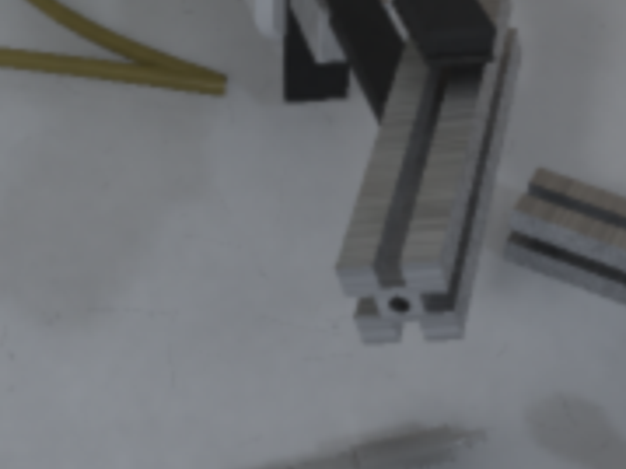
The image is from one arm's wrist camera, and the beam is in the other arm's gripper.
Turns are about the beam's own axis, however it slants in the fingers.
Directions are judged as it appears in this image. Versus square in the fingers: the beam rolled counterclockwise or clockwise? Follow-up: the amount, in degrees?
19° counterclockwise

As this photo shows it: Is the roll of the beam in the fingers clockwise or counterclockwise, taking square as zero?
Counterclockwise
